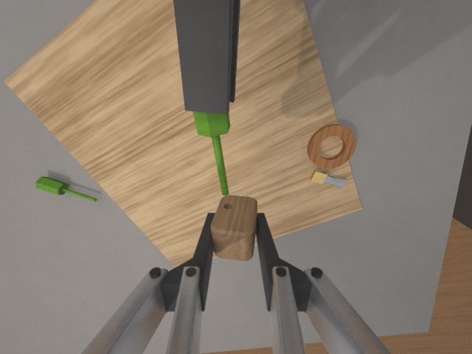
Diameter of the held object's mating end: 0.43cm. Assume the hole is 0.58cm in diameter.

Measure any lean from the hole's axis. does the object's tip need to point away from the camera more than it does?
no

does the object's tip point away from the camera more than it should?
yes

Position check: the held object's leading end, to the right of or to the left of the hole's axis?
Left

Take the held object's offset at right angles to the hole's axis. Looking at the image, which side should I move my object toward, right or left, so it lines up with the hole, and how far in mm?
Right, 1.2 mm

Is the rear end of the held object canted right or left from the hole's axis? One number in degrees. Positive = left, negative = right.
4.3

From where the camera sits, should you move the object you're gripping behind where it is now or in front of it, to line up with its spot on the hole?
In front

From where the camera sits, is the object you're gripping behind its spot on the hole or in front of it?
Behind

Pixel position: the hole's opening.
x=228, y=206

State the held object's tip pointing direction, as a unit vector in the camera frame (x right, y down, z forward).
[0.10, 0.81, 0.57]

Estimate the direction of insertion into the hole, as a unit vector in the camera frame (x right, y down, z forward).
[0.03, 0.85, 0.52]

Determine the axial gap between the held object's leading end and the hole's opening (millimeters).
7.4

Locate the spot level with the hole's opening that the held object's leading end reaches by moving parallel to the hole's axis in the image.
x=226, y=202
